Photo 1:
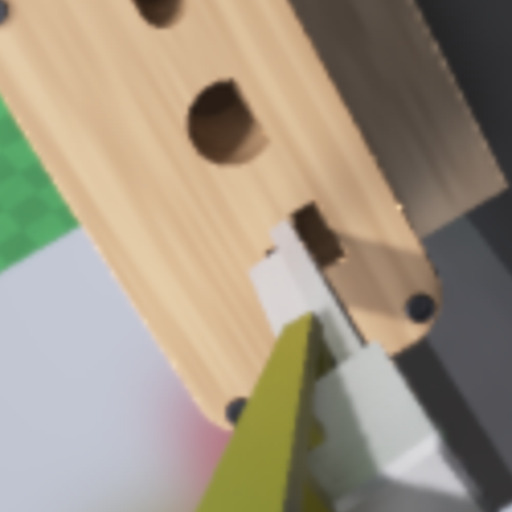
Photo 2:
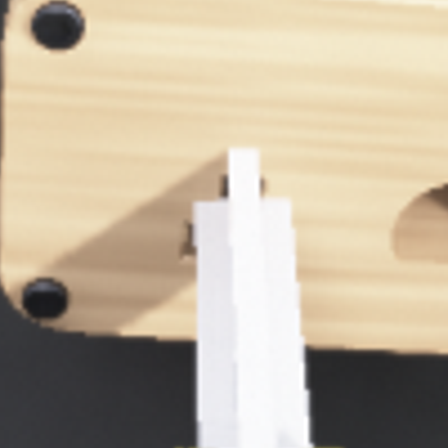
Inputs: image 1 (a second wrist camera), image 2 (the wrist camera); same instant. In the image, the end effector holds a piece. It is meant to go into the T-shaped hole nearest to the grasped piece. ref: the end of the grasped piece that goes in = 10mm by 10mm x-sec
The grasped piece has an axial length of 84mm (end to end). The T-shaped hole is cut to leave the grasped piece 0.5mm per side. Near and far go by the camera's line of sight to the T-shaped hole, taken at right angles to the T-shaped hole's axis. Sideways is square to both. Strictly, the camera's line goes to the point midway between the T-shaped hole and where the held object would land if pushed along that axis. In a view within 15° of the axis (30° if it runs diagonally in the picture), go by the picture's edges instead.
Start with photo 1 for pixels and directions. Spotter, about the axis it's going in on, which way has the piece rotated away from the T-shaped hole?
Counterclockwise
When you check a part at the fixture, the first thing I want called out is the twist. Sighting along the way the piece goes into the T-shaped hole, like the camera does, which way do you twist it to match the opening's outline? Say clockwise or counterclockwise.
clockwise
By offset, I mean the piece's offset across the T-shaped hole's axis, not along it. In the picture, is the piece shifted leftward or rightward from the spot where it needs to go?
It's shifted leftward.
